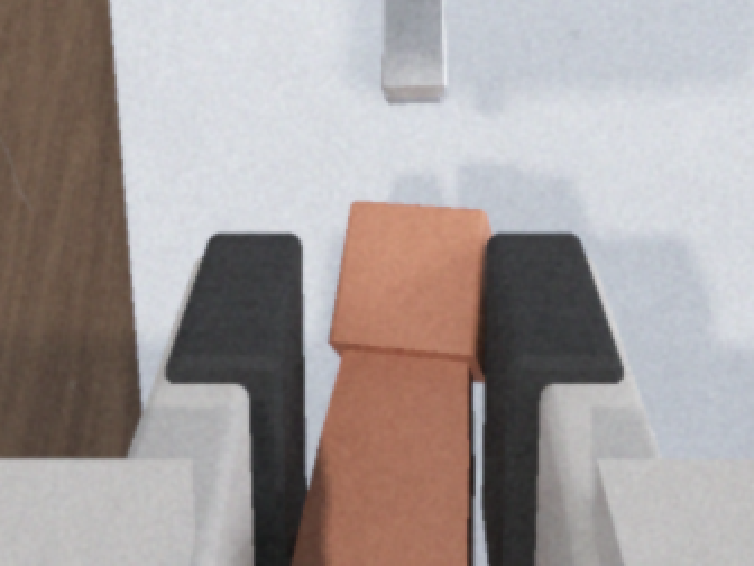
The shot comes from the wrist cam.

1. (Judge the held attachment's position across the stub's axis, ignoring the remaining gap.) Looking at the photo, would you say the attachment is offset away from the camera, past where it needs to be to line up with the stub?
Yes
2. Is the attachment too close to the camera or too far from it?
Too far
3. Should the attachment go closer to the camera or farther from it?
Closer
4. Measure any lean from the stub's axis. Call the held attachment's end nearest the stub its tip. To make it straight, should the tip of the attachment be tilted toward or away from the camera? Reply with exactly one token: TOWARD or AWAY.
TOWARD
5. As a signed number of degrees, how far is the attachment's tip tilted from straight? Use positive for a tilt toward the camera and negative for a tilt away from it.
-4°
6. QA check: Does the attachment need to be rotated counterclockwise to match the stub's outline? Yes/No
No
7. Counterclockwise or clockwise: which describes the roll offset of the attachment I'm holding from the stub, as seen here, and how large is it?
Counterclockwise, 6°.
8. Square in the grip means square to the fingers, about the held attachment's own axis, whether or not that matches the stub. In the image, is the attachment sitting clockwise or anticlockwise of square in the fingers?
anticlockwise
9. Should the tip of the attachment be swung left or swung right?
It should be swung left.
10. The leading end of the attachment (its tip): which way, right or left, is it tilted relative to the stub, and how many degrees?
Right, 8°
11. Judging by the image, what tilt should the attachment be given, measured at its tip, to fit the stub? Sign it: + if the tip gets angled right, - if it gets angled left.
-8°
